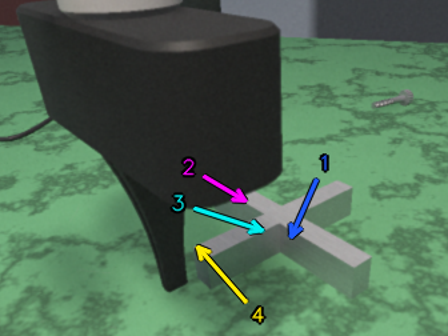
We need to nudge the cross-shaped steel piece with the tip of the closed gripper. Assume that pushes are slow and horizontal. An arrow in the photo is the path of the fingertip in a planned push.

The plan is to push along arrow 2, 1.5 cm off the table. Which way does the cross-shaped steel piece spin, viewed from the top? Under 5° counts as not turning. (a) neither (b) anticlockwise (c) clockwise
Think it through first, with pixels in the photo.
The push goes from (204, 176) to (244, 200).
In the photo, it goes mostly right.
The center of mass is at (280, 229). Projected to the push's height, it's at (280, 224).
The push's line passes through the center of mass.
Pushing right, through the center of mass, slides it with almost no turn.
Answer: a
